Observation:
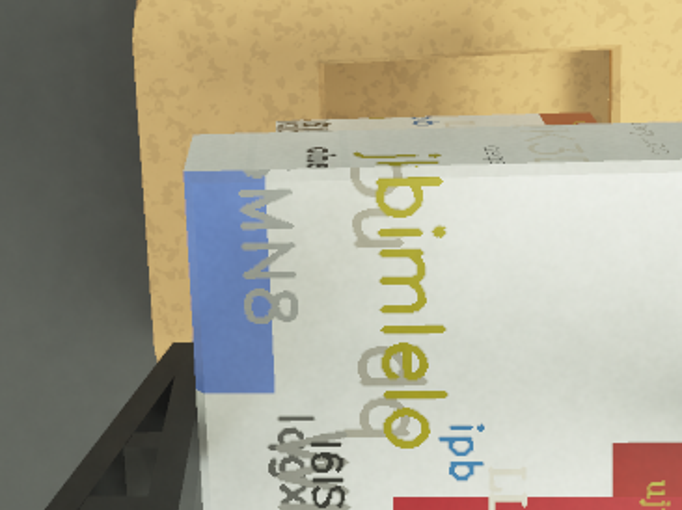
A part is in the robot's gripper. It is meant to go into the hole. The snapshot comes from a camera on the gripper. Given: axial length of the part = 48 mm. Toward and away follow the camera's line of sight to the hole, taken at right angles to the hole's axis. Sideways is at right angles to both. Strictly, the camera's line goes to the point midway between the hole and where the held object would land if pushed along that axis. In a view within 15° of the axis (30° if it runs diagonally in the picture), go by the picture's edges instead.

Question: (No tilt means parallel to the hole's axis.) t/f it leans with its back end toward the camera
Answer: true

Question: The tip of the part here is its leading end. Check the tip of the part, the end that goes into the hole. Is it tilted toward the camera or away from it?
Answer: Away from it

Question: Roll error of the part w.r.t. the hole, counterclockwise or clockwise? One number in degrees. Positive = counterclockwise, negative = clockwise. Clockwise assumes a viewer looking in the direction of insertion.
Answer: 0

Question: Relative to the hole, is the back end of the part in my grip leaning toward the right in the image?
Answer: No

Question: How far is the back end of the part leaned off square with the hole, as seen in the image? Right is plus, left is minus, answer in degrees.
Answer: -3°

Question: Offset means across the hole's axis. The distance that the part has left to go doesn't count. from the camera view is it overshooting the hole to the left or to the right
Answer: to the left

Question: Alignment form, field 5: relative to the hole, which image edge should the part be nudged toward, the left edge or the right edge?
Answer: Right edge

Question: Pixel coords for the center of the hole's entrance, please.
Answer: (470, 192)

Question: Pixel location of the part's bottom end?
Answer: (434, 259)

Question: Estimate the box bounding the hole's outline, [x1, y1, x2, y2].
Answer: [324, 51, 614, 326]

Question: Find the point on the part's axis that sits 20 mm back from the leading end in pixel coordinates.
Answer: (448, 321)

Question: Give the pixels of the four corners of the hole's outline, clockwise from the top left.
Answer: (324, 66), (614, 51), (610, 313), (334, 326)

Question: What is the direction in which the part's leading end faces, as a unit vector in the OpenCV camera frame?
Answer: [0.10, -0.18, 0.98]

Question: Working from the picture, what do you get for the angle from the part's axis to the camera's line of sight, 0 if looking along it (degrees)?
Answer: 22

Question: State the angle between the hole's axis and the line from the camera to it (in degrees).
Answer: 26

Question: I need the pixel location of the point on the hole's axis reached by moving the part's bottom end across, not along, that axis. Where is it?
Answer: (498, 251)

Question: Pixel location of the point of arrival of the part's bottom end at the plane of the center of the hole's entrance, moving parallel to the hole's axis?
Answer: (412, 199)
